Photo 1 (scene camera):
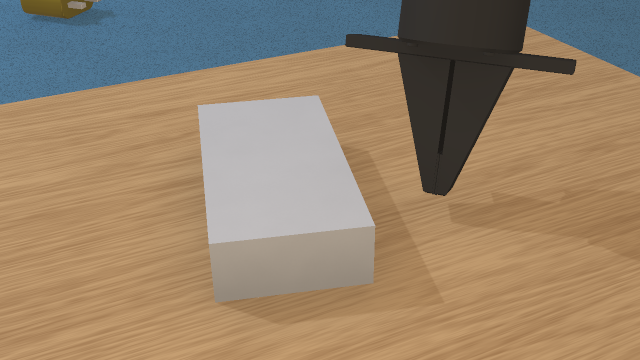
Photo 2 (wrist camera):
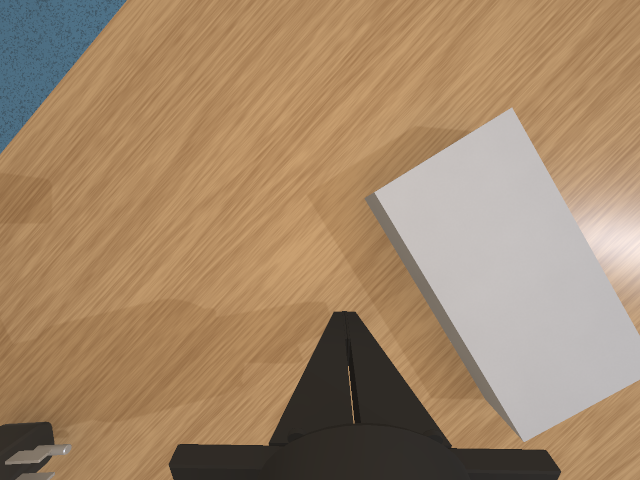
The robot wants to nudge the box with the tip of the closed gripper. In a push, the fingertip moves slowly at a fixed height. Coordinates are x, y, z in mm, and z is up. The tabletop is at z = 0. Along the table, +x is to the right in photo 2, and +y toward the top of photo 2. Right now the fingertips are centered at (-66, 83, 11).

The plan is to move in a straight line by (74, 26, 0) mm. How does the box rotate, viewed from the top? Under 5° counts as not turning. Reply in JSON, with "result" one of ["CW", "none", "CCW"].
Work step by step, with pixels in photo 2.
The push goes from (344, 323) to (488, 275).
In photo 2, it goes mostly right.
The center of mass is at (496, 275). Projected to the push's height, it's at (491, 273).
The push's line passes through the center of mass.
Pushing right, through the center of mass, slides it with almost no turn.
Answer: {"result": "none"}
